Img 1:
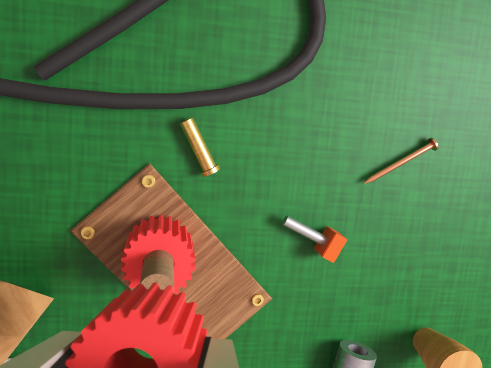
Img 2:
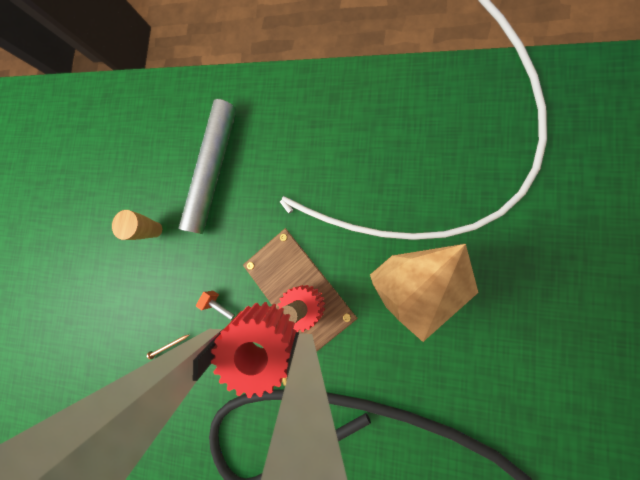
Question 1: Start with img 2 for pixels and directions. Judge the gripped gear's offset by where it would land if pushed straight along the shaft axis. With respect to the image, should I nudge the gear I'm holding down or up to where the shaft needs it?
up
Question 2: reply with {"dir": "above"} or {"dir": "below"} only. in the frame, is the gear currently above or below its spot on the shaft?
{"dir": "below"}
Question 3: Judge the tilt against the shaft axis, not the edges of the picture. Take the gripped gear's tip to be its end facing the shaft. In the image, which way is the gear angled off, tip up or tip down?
Tip up
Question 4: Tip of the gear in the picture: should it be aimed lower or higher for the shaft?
lower
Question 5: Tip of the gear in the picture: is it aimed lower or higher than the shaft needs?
higher
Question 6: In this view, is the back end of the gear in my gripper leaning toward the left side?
No
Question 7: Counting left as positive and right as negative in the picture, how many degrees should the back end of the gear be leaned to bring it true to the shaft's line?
10°
